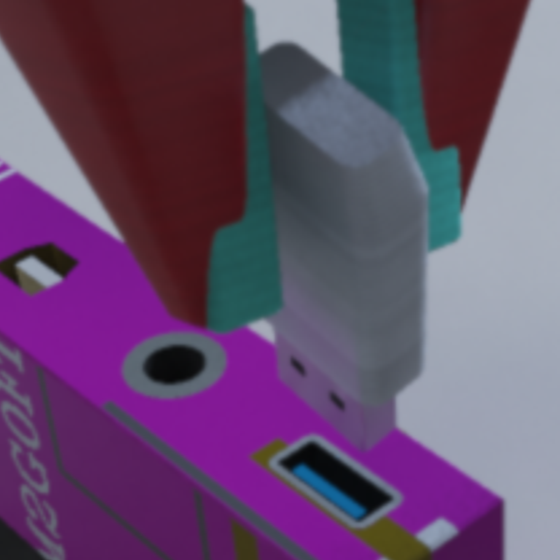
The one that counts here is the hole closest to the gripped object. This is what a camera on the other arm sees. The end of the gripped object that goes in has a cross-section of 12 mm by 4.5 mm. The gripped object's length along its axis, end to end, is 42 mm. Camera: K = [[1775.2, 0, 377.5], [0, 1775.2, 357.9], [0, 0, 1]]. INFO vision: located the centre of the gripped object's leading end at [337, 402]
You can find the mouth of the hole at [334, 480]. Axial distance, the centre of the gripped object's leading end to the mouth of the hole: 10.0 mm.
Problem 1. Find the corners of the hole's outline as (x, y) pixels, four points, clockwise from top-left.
[275, 462], [312, 439], [396, 498], [358, 524]
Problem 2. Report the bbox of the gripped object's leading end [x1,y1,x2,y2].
[277, 351, 398, 455]
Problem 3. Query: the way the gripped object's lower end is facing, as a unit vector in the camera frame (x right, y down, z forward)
[0.01, 0.56, 0.83]
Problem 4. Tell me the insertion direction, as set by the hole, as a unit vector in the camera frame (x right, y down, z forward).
[0.05, 0.78, 0.63]
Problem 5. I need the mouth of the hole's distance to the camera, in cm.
17.5 cm
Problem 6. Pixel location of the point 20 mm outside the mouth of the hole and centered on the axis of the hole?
[321, 320]
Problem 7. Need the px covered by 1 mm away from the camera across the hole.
6.9
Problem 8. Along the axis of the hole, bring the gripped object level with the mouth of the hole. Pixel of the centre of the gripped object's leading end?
[343, 479]
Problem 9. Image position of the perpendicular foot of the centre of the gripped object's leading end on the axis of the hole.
[328, 403]
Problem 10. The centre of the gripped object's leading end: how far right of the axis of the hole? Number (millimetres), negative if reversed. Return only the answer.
0.8
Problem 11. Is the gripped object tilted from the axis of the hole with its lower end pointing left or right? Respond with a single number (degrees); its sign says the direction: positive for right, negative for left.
0
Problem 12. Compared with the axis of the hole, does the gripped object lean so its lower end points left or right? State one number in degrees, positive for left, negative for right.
0
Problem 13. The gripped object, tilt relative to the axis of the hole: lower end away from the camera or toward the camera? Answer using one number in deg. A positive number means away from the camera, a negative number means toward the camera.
17
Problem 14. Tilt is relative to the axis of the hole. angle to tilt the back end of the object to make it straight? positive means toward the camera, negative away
-17°
